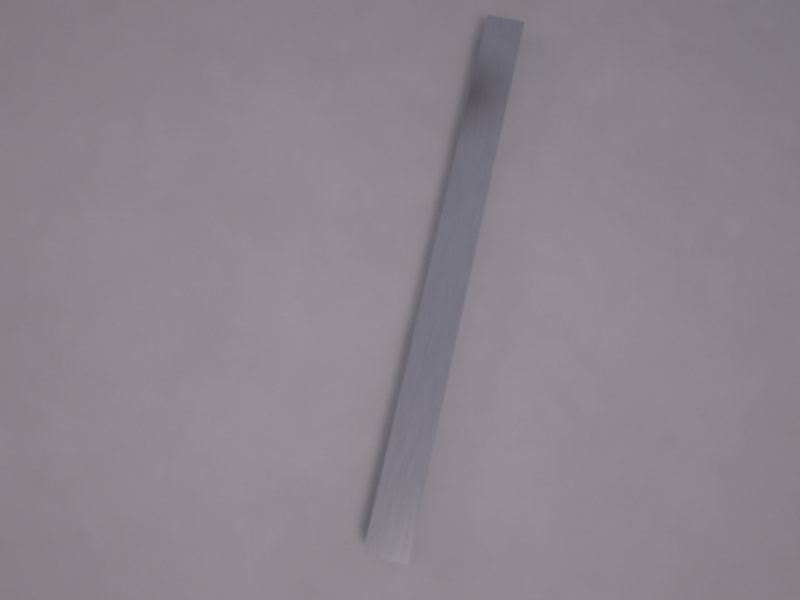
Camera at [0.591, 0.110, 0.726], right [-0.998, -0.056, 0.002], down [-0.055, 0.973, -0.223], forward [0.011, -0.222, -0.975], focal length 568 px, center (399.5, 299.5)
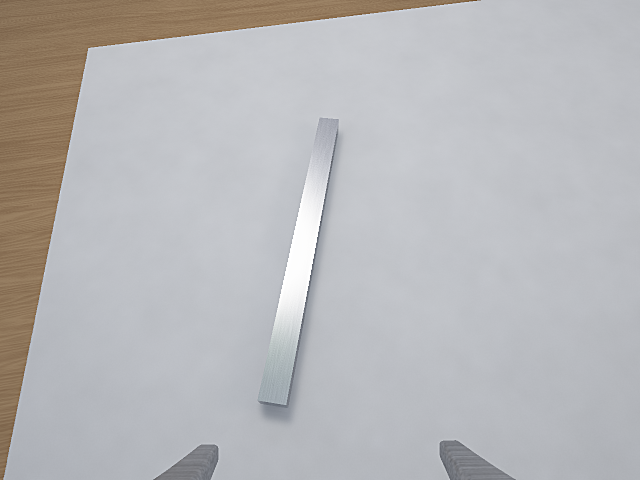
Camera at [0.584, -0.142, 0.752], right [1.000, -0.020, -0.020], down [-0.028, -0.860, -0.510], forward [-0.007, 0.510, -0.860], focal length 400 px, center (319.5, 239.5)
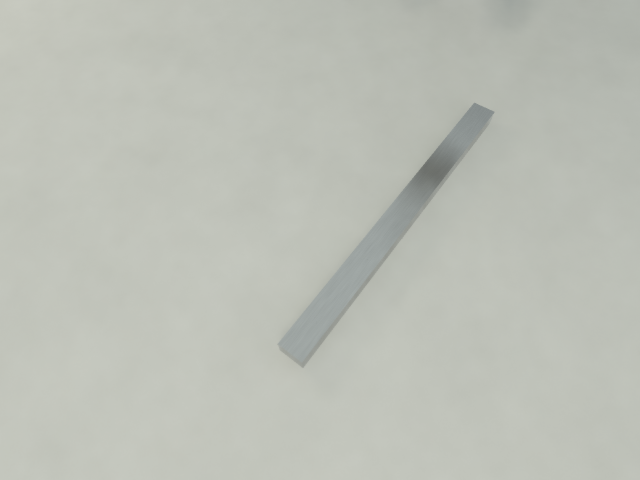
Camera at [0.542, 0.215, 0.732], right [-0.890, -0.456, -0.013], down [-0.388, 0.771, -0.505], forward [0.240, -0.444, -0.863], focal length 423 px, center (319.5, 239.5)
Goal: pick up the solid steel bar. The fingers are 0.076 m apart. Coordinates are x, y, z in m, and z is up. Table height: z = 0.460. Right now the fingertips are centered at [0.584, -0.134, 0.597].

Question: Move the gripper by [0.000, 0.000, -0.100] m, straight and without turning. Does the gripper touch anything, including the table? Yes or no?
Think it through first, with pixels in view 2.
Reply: Path of the gripper's tip: [328, 450] to [328, 461]
Height above the table: 0.137 m to 0.036 m
Nothing is in the way.
Answer: No

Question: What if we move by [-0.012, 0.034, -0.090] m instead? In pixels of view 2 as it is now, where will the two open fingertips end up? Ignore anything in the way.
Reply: [240, 395] and [371, 392]

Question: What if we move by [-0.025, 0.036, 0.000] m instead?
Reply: [165, 350] and [359, 346]

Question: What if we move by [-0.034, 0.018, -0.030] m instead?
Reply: [161, 411] and [337, 408]

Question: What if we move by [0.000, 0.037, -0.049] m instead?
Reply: [250, 372] and [403, 370]
